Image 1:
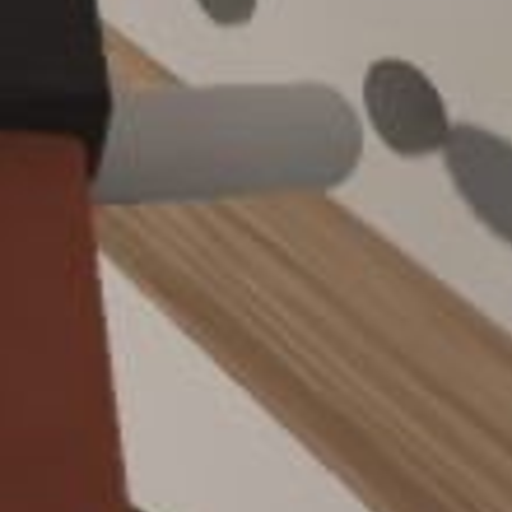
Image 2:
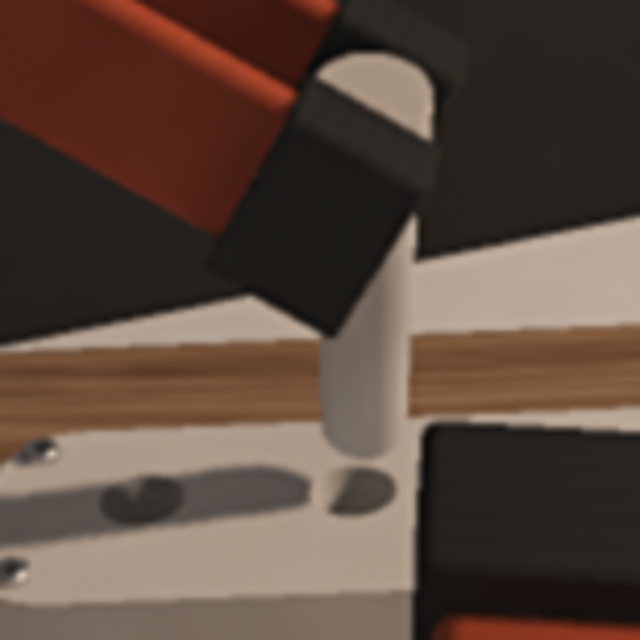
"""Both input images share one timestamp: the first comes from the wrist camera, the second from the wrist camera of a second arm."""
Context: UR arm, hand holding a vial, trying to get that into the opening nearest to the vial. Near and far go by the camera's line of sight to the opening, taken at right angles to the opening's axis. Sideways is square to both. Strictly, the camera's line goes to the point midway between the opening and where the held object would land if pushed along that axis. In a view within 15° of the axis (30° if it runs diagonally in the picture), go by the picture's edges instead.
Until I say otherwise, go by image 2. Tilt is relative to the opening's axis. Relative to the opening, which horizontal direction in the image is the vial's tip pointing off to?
Left
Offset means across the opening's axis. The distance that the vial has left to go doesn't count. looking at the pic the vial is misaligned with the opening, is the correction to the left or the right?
to the left
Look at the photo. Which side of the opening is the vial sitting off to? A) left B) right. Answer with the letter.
B
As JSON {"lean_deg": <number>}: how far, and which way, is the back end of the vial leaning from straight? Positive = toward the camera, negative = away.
{"lean_deg": 18}
